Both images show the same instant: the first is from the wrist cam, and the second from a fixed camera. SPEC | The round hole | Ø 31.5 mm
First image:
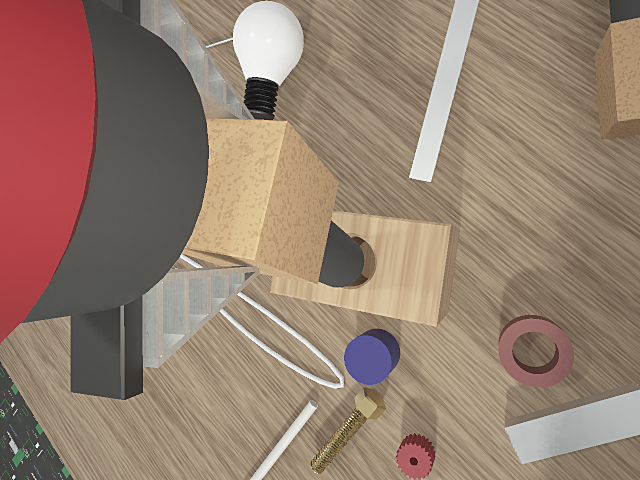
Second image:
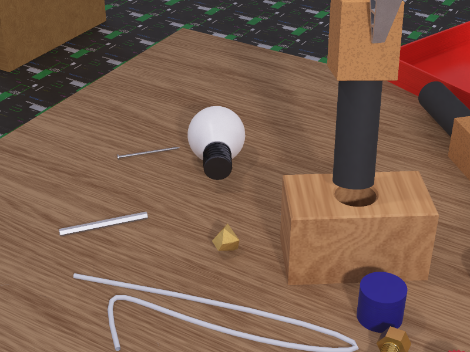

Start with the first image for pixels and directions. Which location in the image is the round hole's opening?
(349, 261)
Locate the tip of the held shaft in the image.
(338, 261)
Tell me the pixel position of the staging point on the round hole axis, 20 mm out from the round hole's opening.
(338, 261)
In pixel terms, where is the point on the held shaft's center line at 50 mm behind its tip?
(309, 243)
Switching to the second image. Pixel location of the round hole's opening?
(355, 193)
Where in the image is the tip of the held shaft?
(353, 181)
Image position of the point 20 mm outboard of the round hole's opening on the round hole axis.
(357, 171)
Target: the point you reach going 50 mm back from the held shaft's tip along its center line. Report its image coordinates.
(357, 117)
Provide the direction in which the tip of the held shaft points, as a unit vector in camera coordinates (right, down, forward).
[-0.01, 0.93, 0.37]
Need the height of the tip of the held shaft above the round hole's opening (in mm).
11.3 mm
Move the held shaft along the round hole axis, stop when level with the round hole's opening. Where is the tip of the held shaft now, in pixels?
(352, 193)
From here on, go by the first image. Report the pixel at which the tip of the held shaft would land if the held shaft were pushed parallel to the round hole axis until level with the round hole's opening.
(344, 261)
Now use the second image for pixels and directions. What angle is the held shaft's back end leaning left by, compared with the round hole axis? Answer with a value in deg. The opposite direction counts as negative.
1
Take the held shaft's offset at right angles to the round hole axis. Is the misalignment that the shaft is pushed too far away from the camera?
No
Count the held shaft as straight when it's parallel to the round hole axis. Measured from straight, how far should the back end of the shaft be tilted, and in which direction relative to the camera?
12°, toward the camera
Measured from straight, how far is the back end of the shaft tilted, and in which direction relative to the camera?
12°, away from the camera
